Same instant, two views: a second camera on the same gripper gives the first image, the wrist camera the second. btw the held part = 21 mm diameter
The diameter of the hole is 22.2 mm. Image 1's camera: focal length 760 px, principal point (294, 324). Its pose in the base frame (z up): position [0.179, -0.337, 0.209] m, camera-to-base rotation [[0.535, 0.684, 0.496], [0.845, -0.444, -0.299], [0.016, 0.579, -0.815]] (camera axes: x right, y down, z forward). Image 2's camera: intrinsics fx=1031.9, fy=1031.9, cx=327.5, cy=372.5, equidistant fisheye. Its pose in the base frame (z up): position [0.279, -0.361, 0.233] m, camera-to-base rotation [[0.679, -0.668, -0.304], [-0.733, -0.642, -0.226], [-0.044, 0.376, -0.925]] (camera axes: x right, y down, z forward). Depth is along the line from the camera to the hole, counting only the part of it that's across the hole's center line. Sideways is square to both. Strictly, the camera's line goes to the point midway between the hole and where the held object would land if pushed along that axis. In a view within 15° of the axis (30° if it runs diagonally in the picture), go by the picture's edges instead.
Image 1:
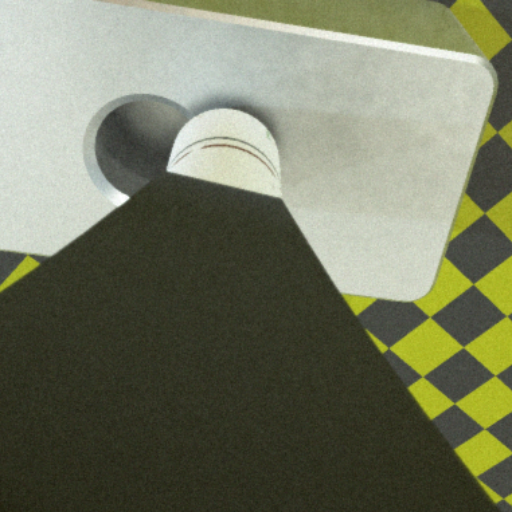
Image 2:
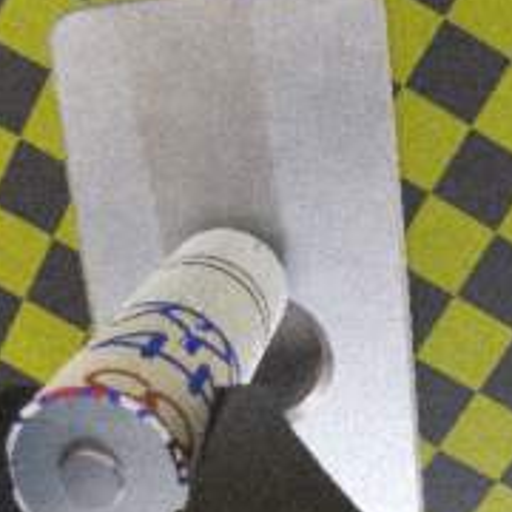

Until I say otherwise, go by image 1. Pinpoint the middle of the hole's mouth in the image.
(148, 157)
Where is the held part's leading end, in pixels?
(225, 161)
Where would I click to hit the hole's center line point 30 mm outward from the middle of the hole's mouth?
(123, 228)
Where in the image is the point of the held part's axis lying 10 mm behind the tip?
(224, 179)
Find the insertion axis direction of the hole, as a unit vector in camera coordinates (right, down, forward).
[-0.02, -0.58, 0.81]
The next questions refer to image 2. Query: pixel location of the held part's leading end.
(226, 288)
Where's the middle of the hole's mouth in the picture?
(259, 363)
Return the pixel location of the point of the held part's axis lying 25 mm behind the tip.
(191, 338)
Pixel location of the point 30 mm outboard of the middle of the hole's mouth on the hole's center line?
(238, 436)
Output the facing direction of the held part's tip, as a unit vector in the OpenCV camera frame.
[0.11, -0.36, 0.92]
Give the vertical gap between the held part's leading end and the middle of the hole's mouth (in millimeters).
4.1 mm
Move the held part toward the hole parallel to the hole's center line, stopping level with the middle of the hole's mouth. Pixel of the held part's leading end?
(229, 281)
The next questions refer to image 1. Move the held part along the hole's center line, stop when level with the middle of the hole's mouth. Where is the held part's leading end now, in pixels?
(226, 153)
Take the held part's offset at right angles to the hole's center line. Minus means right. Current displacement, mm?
-14.8 mm
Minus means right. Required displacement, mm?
14.8 mm
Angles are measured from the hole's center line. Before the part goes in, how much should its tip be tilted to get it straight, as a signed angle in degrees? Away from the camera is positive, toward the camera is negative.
-4.1°
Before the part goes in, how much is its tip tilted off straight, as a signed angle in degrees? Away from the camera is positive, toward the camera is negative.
+4.1°
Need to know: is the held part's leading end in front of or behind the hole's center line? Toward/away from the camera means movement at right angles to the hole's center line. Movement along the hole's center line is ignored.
in front
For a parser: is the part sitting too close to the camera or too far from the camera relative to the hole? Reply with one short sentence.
It is too close to the camera.
